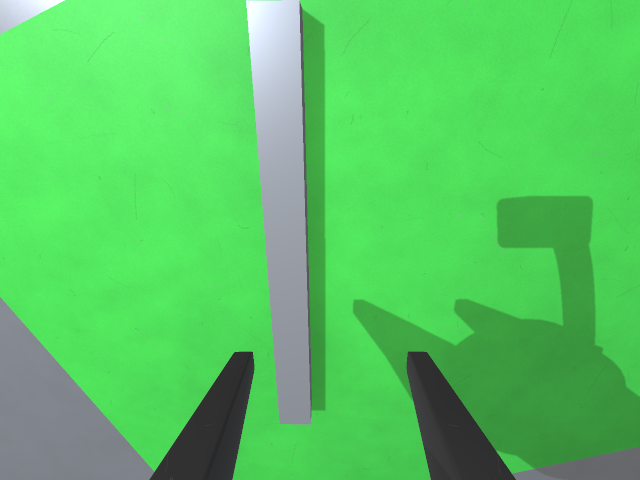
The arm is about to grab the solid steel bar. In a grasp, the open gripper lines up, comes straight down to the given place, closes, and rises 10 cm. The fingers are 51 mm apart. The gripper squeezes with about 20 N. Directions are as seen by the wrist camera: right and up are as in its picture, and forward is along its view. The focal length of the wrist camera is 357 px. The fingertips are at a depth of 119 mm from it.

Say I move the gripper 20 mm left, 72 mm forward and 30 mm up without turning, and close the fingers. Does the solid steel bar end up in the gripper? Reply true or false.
true

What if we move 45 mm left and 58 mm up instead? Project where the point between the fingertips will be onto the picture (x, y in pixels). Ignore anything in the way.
[193, 185]

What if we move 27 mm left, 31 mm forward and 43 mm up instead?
[264, 232]

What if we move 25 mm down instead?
[331, 433]

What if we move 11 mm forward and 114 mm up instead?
[329, 36]

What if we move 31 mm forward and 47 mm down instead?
[327, 448]

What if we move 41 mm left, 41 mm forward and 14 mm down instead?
[236, 359]

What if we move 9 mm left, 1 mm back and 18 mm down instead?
[301, 415]
